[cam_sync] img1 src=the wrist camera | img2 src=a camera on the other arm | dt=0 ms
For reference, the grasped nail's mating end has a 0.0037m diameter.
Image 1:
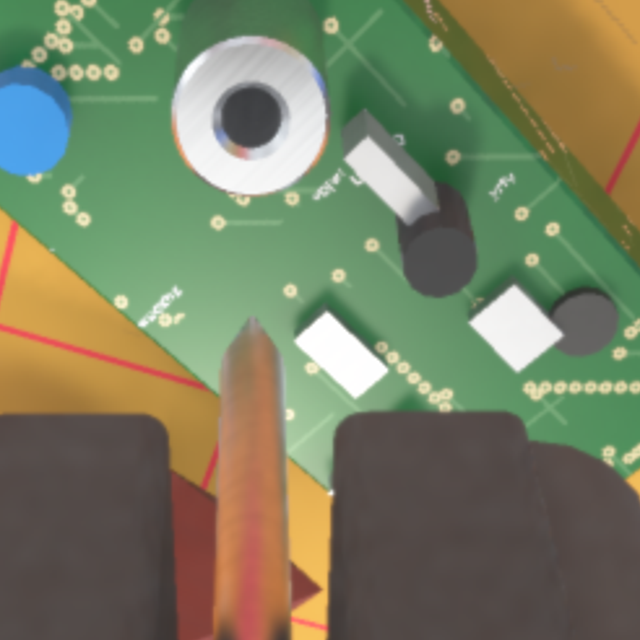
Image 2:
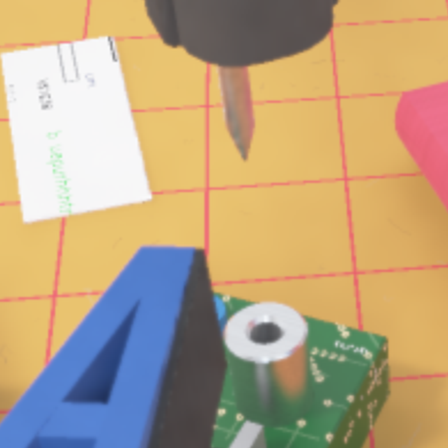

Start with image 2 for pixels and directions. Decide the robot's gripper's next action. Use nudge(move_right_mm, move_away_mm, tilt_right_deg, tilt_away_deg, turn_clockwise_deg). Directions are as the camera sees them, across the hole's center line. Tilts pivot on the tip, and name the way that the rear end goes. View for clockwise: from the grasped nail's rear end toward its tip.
nudge(-0.4, -0.1, 0, 0, 0)
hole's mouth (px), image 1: (251, 121)
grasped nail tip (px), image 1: (252, 320)
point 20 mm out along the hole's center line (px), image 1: (251, 243)
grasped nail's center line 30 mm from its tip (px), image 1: (252, 636)
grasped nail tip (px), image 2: (245, 159)
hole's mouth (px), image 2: (265, 329)
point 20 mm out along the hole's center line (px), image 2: (251, 225)
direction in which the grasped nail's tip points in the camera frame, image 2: [0.00, 0.69, 0.73]
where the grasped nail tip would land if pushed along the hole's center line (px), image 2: (268, 329)
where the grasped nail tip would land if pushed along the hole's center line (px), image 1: (251, 116)
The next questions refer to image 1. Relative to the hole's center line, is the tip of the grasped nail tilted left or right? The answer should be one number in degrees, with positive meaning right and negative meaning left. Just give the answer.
0
